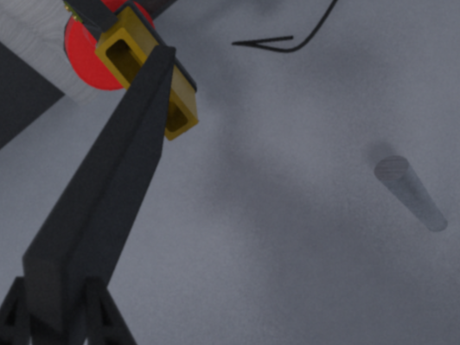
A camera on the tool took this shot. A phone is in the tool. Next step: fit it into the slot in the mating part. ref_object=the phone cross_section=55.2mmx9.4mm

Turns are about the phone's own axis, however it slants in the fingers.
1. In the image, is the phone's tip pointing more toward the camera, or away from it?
Away

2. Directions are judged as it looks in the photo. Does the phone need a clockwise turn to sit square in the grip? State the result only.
Yes

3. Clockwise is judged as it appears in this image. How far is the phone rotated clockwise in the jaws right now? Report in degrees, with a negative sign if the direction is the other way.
-1.5
